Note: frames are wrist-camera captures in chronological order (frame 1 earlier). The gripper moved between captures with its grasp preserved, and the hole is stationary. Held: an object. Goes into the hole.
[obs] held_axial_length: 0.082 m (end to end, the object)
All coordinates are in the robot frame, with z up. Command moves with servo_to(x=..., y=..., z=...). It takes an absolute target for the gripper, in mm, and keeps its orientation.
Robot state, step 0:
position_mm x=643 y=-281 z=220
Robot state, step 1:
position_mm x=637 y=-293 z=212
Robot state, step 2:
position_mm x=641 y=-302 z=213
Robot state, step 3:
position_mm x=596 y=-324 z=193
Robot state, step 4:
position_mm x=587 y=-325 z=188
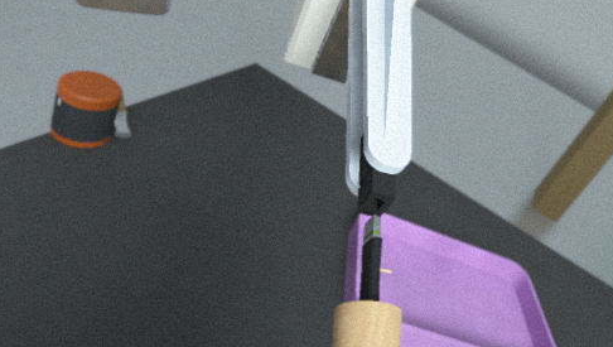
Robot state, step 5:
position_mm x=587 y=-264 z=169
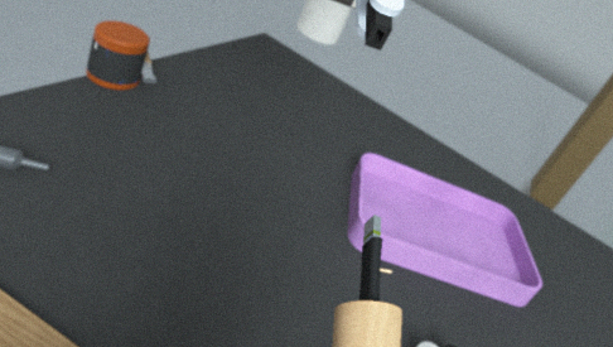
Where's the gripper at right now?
x=587 y=-264 z=169
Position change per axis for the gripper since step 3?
x=-9 y=60 z=-24
